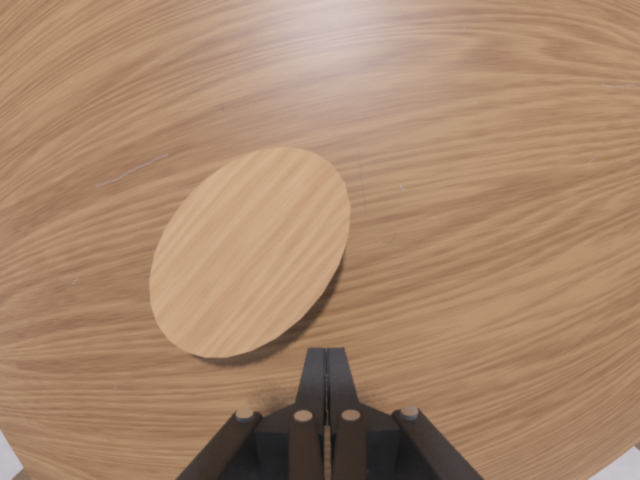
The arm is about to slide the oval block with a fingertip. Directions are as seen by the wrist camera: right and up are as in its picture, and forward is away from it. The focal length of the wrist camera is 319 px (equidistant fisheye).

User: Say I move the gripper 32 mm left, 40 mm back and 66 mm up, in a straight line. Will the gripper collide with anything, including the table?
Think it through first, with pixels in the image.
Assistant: Path of the gripper's tip: (326, 371) to (210, 191)
Height above the table: 5 mm to 39 mm
After 16 mm, a finger hits the oval block at (287, 328).
Answer: Yes.

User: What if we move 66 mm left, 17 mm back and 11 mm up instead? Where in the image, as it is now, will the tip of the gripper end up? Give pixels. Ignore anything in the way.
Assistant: (152, 350)

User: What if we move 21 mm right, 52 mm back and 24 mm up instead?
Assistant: (420, 364)
